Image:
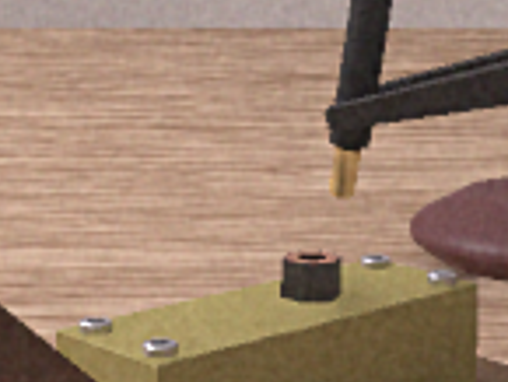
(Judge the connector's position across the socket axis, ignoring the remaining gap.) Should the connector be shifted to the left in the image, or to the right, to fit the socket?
It should be shifted to the left.
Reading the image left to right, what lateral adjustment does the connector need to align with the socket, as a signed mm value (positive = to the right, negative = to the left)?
-5.9 mm
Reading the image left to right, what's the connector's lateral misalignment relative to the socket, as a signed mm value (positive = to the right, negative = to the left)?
+5.9 mm
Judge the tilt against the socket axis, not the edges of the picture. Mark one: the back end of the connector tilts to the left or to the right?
right
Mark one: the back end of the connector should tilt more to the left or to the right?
left
